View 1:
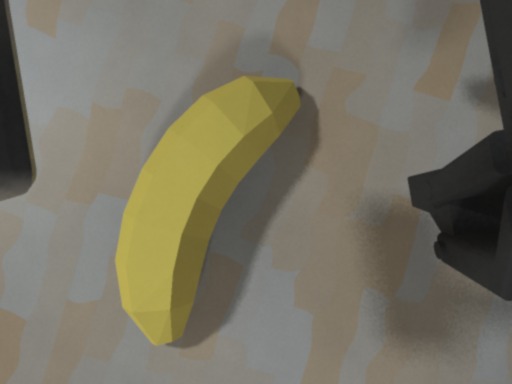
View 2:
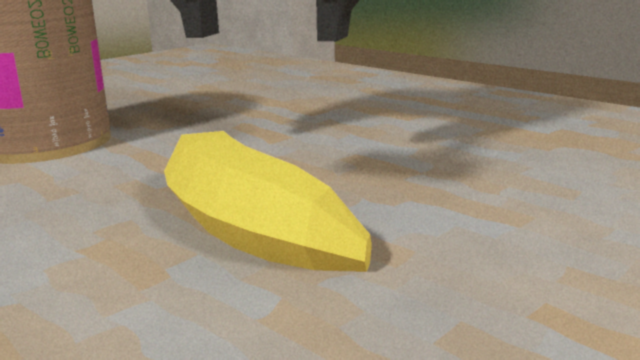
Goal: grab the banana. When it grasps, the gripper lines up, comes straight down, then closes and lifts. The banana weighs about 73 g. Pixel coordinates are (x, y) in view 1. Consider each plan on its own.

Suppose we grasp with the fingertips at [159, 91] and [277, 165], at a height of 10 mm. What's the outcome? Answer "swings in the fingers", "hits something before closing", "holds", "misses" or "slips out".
holds

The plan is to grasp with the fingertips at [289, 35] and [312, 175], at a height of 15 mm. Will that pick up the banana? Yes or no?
No

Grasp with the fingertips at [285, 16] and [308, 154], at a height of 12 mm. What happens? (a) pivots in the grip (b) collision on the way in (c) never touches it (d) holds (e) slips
e
